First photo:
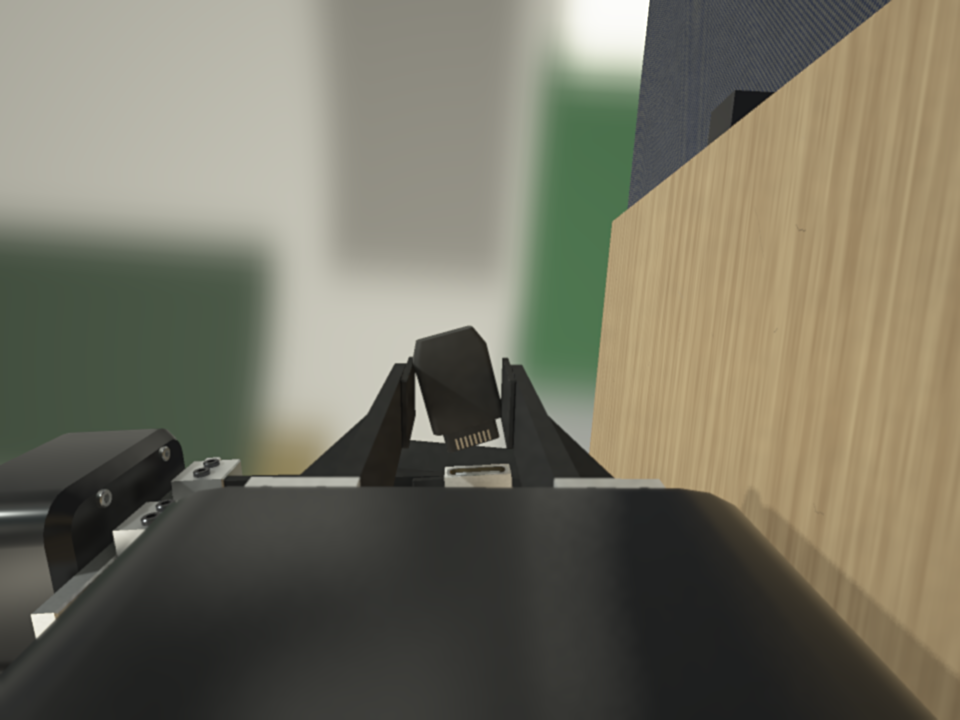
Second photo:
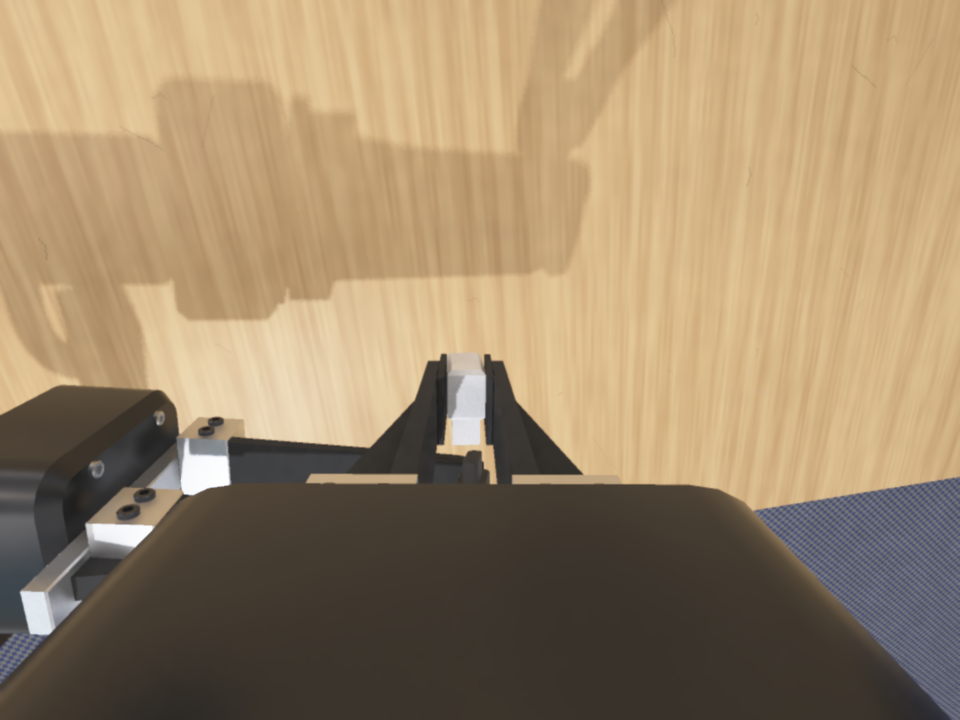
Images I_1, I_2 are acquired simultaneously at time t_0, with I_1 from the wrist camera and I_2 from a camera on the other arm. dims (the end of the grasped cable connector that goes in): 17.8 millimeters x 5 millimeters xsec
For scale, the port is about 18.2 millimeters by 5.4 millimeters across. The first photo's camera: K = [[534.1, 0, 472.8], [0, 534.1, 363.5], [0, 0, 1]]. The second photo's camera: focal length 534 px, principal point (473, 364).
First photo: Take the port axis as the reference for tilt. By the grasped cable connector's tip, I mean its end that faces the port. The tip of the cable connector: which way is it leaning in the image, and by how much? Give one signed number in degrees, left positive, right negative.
-11°
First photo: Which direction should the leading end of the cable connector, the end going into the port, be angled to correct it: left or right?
left
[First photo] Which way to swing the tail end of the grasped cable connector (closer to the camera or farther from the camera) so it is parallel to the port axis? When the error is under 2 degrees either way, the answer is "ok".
ok
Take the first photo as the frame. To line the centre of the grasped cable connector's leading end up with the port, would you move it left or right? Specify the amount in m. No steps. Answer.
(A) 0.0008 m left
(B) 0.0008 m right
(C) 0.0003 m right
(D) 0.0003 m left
B
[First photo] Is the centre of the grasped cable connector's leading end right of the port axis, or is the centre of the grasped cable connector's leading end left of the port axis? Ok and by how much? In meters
left, 0.0008 m
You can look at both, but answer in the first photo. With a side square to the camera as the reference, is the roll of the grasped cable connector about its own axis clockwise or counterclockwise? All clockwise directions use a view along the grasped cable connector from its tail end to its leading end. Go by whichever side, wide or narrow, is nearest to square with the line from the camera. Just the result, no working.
counterclockwise
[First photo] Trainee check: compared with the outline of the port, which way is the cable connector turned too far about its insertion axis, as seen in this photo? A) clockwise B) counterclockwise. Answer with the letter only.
B
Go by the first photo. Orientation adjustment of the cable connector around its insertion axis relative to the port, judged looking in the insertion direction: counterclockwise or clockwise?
clockwise
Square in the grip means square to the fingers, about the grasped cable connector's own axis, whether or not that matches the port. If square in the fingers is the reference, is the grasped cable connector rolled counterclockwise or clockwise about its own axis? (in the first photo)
counterclockwise
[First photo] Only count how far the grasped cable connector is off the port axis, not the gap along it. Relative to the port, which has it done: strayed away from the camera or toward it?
away
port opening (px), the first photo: (477, 470)
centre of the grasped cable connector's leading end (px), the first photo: (473, 443)
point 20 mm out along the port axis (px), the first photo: (474, 411)
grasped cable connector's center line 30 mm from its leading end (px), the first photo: (450, 356)
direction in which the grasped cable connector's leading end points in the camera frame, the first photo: [0.25, 0.95, 0.19]
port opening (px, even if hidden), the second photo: (464, 431)
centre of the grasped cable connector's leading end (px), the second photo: (472, 456)
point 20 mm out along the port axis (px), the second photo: (464, 487)
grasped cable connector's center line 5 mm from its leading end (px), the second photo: (472, 471)
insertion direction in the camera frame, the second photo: [0.01, -0.97, -0.26]
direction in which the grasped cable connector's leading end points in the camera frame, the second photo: [-0.01, -1.00, -0.06]
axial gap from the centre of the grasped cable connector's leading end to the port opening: 0.0083 m
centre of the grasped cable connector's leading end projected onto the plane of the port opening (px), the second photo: (472, 432)
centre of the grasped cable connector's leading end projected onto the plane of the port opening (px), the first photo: (474, 467)
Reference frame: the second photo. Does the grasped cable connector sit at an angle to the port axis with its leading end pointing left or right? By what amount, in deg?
left, 1 degree
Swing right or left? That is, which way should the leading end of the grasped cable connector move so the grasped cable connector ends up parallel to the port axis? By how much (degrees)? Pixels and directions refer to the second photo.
right, 1 degree
